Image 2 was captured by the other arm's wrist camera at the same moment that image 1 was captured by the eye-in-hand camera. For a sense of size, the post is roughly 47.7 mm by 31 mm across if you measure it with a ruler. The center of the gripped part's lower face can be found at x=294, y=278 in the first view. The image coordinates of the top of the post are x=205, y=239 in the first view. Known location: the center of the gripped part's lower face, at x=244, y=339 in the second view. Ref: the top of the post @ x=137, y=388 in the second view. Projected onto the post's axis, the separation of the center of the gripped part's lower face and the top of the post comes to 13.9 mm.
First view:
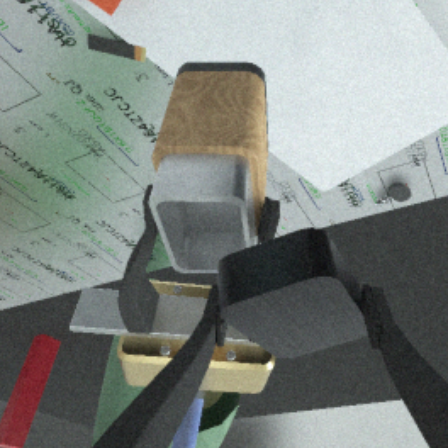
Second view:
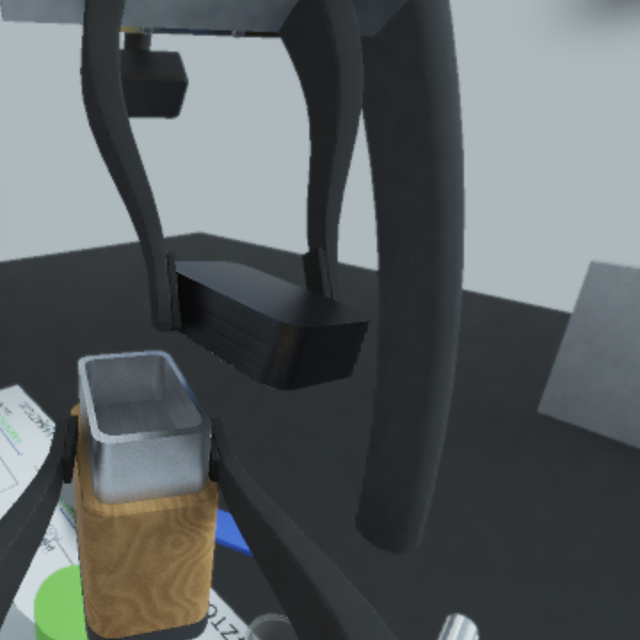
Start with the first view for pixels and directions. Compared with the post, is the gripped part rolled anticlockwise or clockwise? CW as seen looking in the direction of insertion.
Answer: anticlockwise
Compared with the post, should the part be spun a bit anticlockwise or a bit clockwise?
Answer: clockwise
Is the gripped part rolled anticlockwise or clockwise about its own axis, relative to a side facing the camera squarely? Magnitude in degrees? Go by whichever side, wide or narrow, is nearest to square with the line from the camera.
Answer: 15.7° anticlockwise
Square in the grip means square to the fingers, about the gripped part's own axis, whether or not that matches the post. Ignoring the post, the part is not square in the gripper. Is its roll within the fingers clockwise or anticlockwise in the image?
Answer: Anticlockwise
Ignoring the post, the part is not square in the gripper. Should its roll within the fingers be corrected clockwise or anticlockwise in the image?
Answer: Clockwise
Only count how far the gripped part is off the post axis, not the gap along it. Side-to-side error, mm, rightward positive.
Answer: 31 mm
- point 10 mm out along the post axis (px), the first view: x=201, y=264
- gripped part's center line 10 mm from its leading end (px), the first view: x=299, y=305
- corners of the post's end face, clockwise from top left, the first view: x=145, y=195, x=244, y=196, x=253, y=273, x=175, y=273
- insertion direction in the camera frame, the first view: [0.01, -0.75, 0.66]
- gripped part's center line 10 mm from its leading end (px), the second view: x=253, y=307
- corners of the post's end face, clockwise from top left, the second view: x=77, y=356, x=166, y=349, x=217, y=431, x=93, y=445
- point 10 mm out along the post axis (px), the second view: x=137, y=357
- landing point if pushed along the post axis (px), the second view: x=240, y=382
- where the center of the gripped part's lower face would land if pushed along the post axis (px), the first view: x=294, y=243
